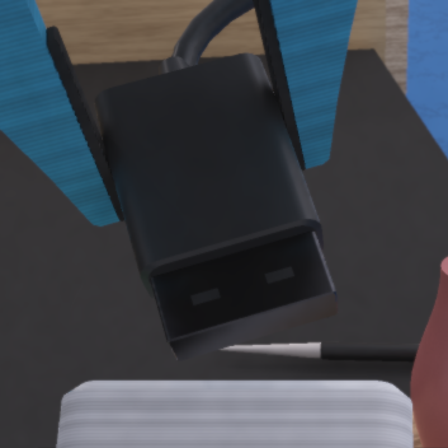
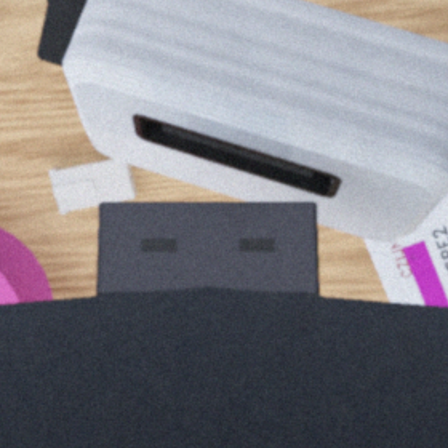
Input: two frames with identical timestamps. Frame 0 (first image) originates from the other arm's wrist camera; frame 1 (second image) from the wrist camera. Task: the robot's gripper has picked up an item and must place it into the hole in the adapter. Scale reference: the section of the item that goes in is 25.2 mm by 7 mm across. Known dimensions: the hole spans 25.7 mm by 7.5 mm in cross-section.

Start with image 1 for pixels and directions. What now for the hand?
Swing the item's rear end 17.9° right and 3.8° towards the camera, pivoting on its tip. Shift the item 0.5 mm right and 6.7 mm away from the camera. Then slide it straight in.

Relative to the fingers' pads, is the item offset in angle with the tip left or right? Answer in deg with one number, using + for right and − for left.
0.0

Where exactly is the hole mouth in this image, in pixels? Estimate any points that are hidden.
(255, 405)

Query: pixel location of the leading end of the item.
(255, 327)

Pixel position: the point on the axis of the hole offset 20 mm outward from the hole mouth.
(261, 286)

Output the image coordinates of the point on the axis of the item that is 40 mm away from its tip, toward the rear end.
(188, 113)

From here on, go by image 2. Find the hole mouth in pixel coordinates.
(235, 156)

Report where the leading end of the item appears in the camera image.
(207, 209)

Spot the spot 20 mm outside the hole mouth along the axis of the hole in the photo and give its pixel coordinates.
(185, 302)

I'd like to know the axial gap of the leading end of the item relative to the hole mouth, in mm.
9.6 mm

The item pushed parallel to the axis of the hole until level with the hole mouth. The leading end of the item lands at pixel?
(232, 137)

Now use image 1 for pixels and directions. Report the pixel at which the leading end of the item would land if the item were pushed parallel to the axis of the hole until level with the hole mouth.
(253, 388)
